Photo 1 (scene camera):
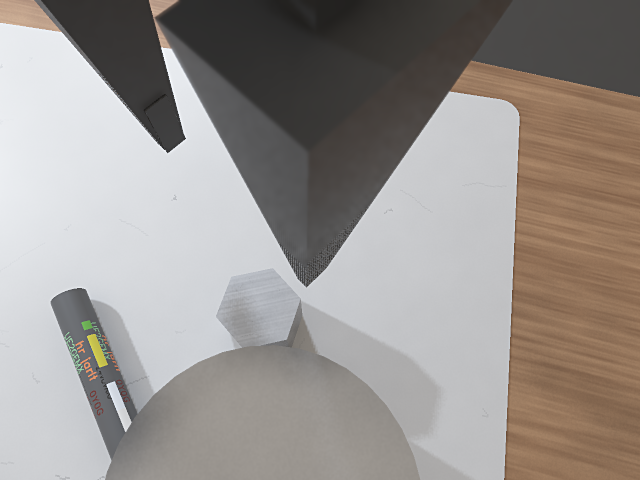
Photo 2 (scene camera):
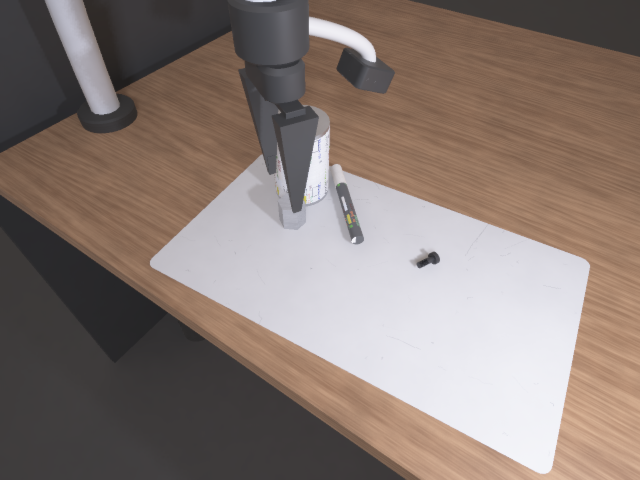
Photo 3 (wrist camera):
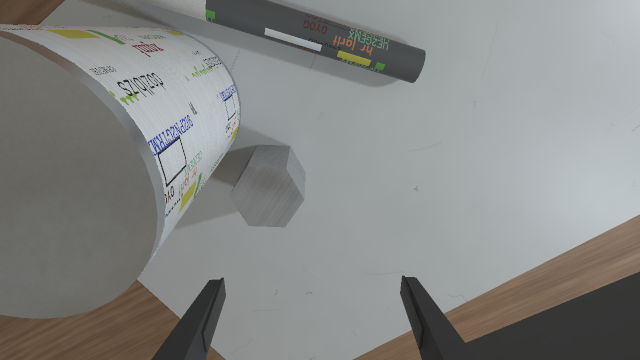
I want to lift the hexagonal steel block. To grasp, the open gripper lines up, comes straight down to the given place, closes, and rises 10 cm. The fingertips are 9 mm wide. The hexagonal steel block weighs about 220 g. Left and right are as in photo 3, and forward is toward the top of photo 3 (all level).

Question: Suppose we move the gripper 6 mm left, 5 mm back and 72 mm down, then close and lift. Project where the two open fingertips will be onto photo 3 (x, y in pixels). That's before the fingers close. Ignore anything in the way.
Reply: (243, 210) and (360, 209)

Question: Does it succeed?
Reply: No.

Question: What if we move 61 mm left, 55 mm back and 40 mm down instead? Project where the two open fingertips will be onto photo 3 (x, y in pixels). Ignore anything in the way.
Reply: (139, 321) and (263, 319)

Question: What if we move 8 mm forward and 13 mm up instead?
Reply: (213, 294) and (411, 291)
